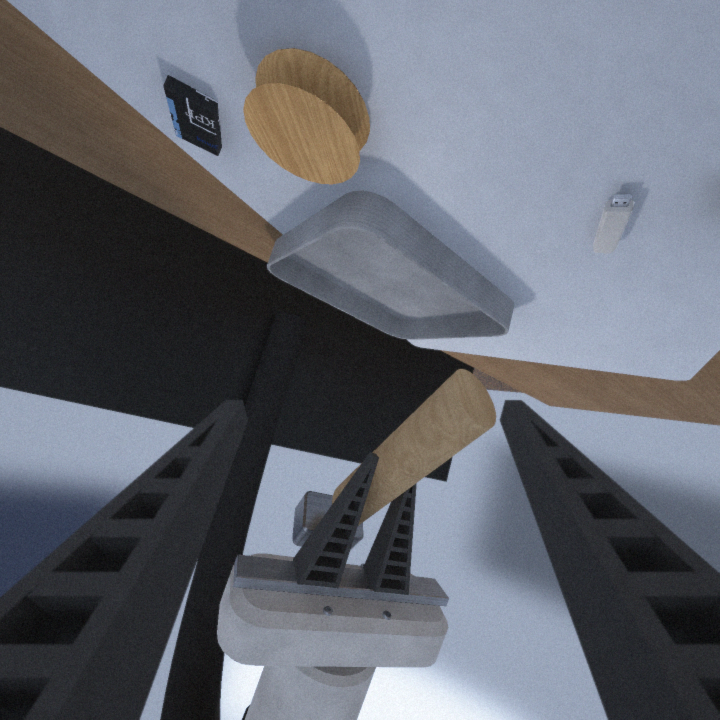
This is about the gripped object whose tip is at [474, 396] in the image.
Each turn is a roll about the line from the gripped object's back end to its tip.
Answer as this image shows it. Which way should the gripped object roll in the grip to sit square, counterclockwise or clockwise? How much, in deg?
clockwise, 6.2°
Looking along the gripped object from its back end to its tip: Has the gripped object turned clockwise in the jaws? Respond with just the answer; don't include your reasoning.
yes
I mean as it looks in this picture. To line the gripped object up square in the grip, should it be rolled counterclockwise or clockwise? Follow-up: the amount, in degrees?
clockwise, 6.2°
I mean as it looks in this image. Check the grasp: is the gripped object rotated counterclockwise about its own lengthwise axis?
yes
